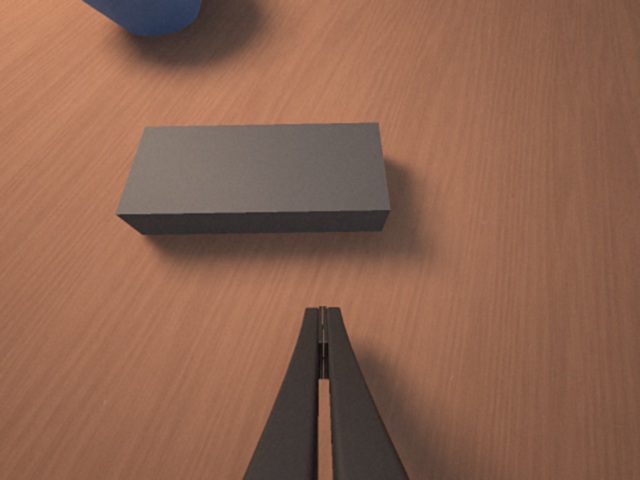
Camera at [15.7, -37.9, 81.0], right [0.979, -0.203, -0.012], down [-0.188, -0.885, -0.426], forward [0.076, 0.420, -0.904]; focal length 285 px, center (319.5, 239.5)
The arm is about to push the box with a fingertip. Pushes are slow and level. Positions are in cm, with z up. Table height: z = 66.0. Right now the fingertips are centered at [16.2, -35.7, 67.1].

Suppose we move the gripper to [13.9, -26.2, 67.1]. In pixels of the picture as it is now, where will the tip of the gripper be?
[254, 171]

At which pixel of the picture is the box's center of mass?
[261, 178]

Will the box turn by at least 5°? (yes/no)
no

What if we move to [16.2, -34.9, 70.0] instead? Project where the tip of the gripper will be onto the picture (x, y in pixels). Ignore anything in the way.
[318, 288]

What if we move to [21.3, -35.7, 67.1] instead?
[425, 299]
